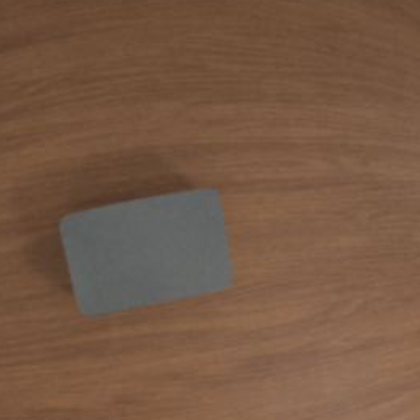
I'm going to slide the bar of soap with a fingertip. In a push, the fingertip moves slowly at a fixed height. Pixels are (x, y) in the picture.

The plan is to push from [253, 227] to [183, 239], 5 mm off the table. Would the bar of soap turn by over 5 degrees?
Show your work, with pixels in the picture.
In the picture, it goes mostly left.
The center of mass is at [146, 249].
The push's line passes through the center of mass.
Pushing left, through the center of mass, slides it with almost no turn.
Answer: No.
